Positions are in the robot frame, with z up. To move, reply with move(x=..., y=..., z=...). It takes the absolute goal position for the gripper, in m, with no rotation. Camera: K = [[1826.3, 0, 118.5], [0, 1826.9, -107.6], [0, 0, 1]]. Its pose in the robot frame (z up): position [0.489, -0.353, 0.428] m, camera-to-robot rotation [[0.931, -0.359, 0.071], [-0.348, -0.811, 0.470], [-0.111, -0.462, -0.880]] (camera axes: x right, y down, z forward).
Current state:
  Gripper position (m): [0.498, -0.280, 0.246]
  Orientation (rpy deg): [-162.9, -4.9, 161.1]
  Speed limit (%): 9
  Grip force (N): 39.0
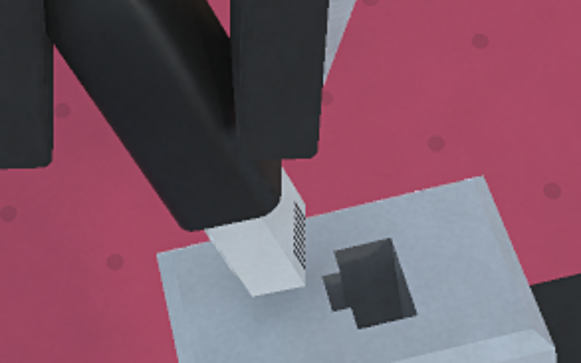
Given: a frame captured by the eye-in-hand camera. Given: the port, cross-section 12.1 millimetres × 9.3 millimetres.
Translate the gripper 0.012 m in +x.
move(x=0.510, y=-0.280, z=0.246)
